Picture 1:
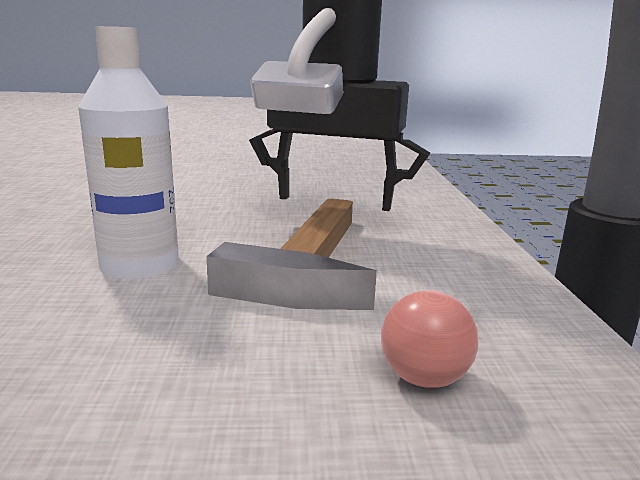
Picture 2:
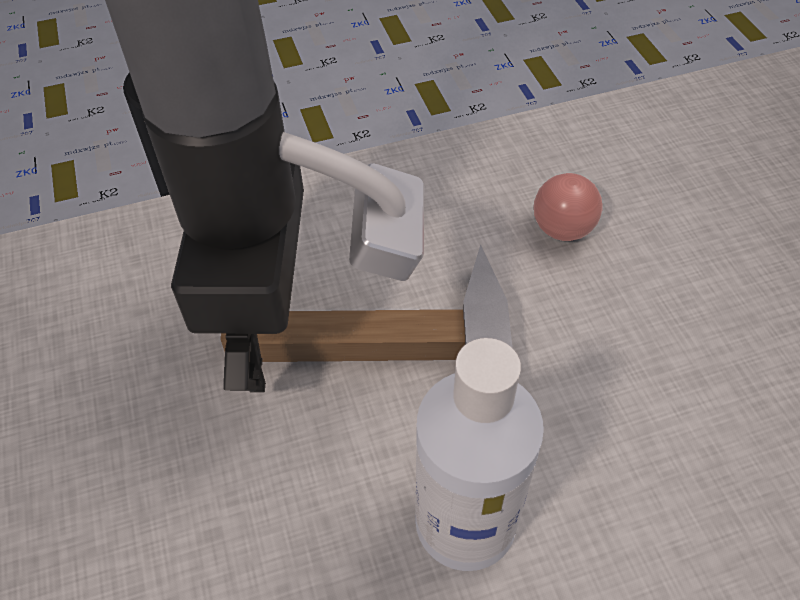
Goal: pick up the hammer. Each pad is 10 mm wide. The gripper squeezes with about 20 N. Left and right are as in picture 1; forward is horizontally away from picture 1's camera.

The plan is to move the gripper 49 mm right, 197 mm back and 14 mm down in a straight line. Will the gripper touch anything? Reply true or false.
true
